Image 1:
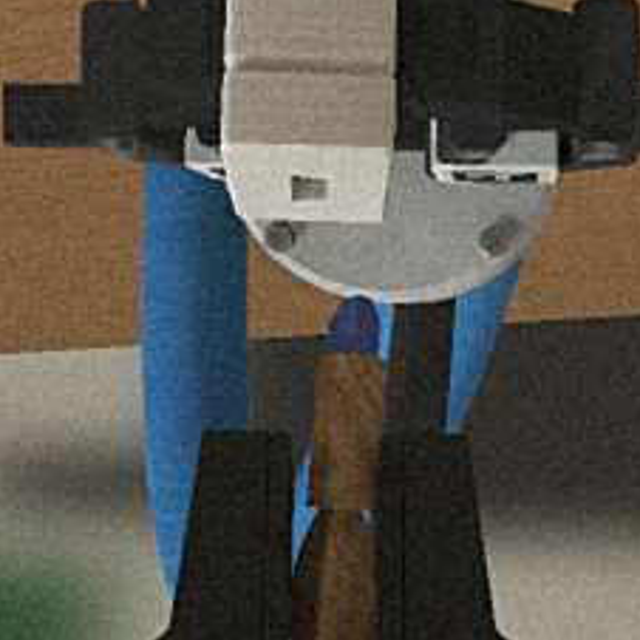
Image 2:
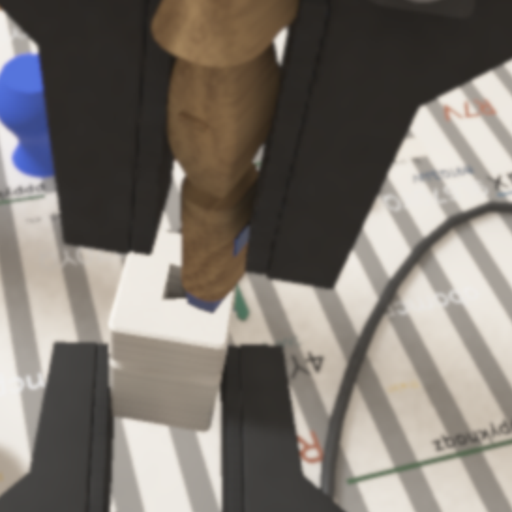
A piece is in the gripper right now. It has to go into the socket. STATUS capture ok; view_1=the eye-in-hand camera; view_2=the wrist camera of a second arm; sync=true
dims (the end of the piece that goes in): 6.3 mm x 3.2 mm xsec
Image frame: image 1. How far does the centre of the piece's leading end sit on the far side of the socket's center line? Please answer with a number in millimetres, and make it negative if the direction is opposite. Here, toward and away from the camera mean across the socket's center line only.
8.8
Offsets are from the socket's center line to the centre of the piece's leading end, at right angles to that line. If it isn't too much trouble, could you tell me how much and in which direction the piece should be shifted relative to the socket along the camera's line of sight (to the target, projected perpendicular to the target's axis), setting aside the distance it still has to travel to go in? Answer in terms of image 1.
8.8 mm toward the camera
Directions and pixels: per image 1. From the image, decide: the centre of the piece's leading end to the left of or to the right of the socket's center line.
right
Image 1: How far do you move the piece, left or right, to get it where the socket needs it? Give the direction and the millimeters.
5.0 mm left
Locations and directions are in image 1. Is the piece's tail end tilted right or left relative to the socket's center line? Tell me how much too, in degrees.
3° left
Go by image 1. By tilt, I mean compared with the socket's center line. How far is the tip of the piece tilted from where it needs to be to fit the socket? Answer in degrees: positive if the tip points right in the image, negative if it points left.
+3°
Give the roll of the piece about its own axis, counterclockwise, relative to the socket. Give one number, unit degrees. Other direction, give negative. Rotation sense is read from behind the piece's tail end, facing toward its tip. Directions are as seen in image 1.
-25
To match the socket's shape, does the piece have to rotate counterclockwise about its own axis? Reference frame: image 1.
yes
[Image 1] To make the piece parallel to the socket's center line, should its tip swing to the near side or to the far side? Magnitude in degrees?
6° to the far side
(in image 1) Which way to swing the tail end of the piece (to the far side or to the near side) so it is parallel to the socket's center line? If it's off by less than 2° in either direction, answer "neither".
near side
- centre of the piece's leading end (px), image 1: (357, 298)
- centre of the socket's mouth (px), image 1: (309, 188)
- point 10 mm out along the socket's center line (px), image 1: (306, 290)
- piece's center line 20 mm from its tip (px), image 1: (341, 496)
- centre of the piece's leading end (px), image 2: (213, 302)
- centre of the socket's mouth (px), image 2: (178, 282)
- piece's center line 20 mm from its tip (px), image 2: (219, 187)
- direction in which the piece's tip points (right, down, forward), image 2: [0.01, 0.55, 0.84]
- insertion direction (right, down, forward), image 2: [-0.07, 0.62, 0.78]
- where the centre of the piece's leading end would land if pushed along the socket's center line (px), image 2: (206, 342)
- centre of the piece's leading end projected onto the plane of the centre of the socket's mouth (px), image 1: (359, 222)
